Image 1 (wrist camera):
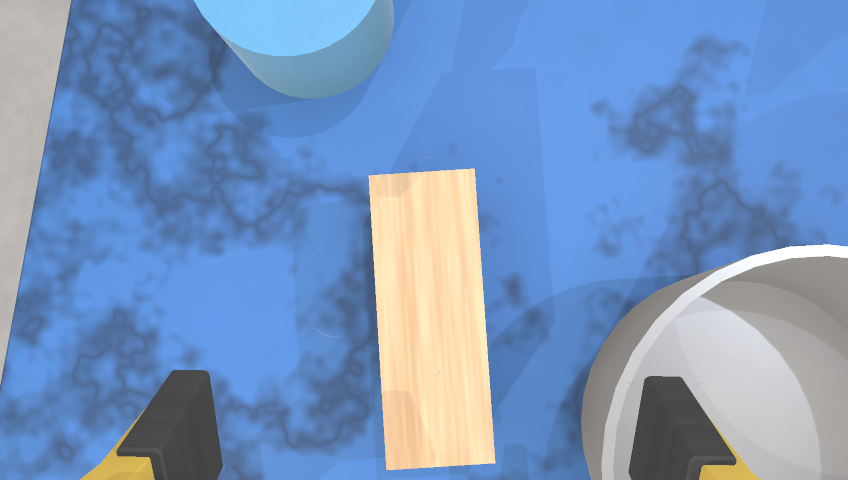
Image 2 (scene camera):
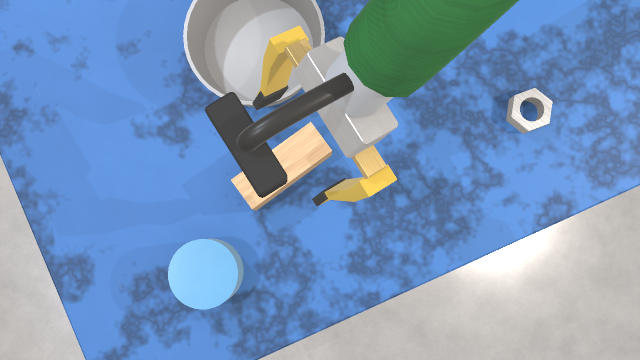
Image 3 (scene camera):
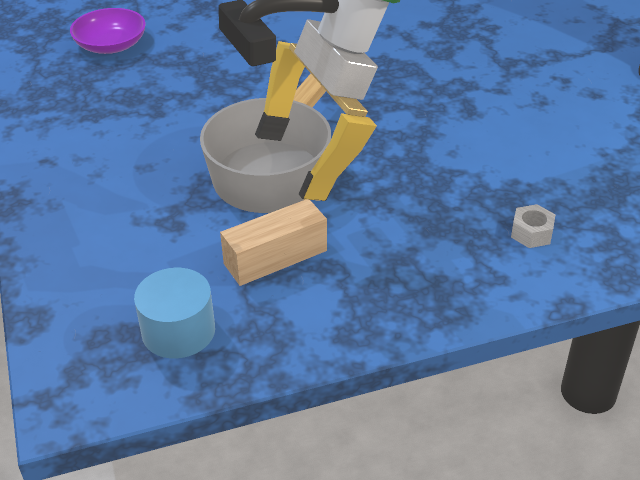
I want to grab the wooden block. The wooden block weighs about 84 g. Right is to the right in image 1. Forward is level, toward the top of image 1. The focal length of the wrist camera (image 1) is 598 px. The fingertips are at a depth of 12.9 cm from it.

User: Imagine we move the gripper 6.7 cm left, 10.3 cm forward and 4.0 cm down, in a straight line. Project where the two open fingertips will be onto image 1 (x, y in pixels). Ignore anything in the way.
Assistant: (44, 31) and (351, 34)

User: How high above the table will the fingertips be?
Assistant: 6.7 cm

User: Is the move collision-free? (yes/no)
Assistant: yes
